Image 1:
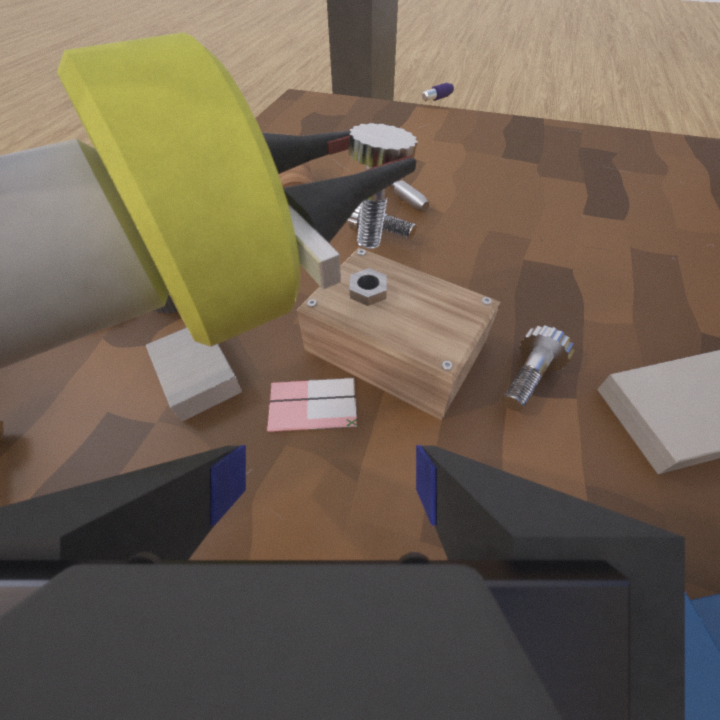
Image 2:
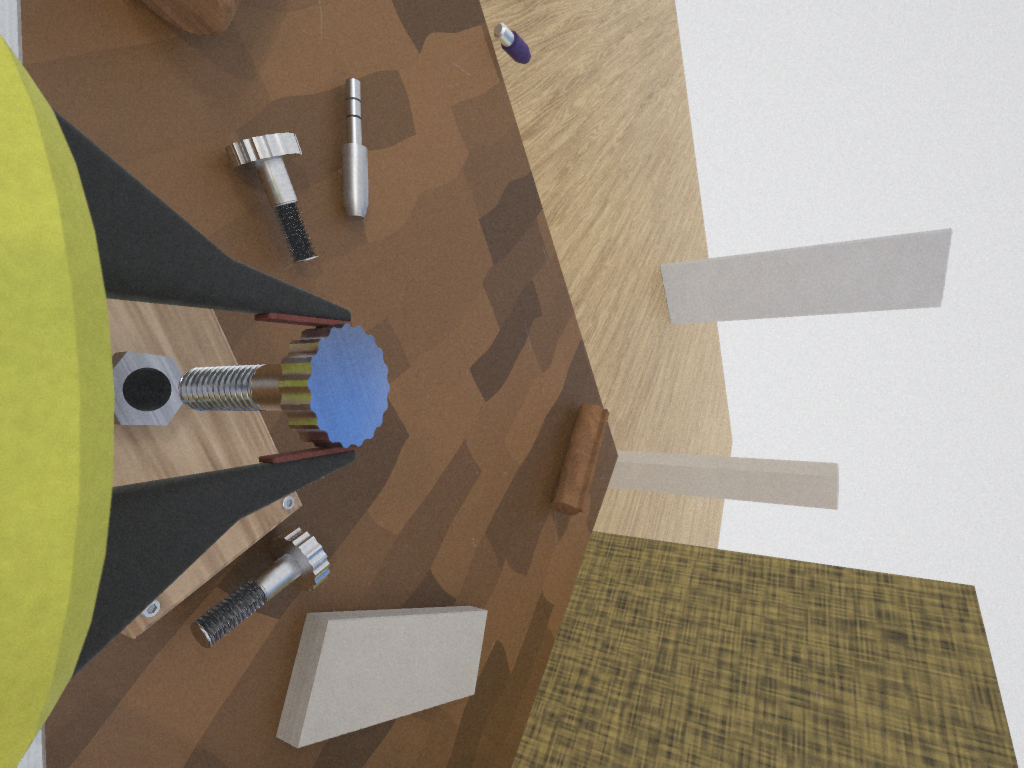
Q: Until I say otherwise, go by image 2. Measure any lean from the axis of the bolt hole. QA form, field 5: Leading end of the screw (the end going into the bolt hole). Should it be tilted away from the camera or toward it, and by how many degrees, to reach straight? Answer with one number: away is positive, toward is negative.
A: 9°
